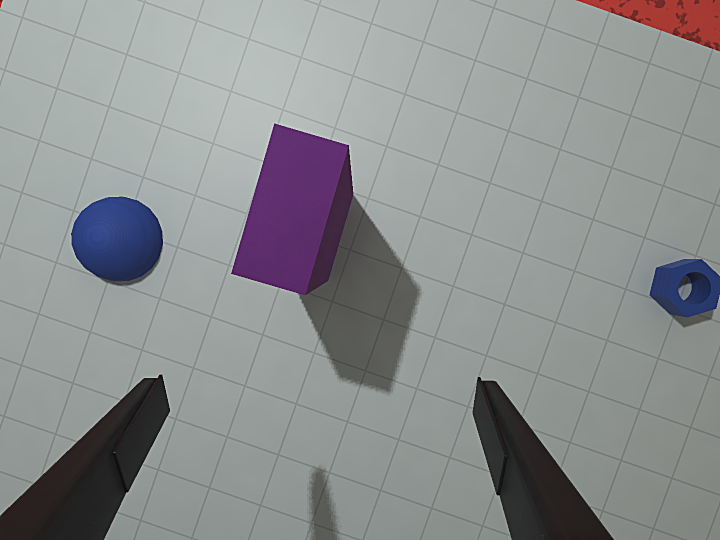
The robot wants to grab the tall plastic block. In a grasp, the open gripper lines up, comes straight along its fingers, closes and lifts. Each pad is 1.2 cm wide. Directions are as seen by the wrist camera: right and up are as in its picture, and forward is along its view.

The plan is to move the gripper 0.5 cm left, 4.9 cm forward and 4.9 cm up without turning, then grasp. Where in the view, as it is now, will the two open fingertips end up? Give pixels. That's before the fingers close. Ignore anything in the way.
[207, 224] and [428, 226]

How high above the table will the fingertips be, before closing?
7.2 cm

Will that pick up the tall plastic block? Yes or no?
Yes

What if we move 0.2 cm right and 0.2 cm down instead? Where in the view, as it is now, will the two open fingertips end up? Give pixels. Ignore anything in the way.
[175, 401] and [483, 403]
